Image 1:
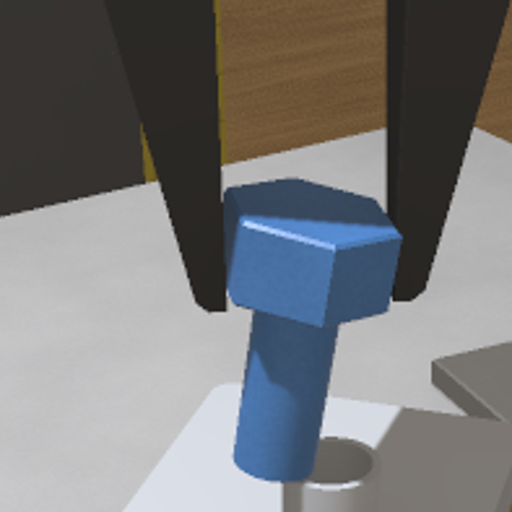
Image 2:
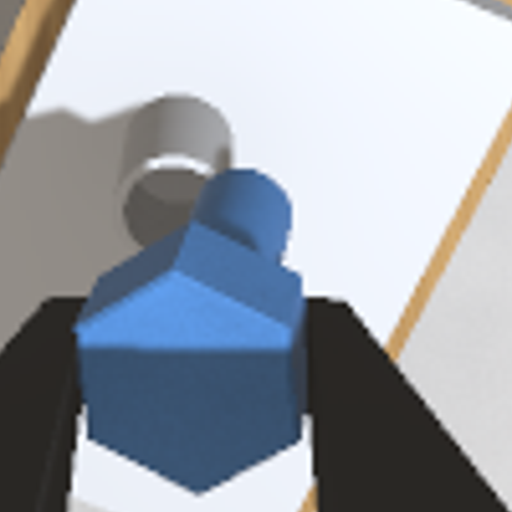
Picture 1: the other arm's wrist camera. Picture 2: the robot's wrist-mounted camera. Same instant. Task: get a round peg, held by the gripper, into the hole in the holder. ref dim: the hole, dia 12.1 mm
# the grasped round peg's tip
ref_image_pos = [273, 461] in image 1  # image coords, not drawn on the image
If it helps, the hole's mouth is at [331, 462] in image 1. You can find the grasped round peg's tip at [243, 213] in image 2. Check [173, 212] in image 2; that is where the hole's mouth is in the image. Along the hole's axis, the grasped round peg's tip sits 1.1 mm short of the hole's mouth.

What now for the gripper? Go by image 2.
Tilt the round peg's tail end 9.5° to the right, pivoting on its leading end. Move the round peg 8 mm to the left and 1 mm further from the camera. Then guide it straight in.
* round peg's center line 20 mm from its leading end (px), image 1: [293, 332]
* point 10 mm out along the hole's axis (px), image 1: [331, 401]
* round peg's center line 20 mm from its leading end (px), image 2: [215, 297]
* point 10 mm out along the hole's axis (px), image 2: [171, 251]
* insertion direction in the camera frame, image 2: [0.01, -0.23, 0.97]
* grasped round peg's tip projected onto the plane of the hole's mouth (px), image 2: [243, 209]
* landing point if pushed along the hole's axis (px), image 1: [274, 468]
